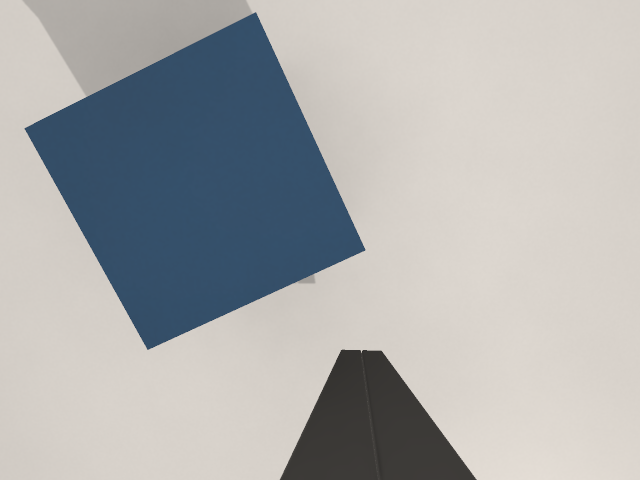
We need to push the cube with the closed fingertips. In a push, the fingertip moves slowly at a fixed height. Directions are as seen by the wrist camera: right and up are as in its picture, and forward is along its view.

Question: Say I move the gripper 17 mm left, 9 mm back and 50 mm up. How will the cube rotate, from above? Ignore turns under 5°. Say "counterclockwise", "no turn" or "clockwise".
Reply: counterclockwise

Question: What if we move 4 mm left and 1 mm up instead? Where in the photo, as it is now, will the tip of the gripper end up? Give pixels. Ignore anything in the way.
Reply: [342, 376]

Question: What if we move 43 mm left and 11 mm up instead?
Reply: [158, 326]

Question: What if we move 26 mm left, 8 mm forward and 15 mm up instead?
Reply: [243, 305]
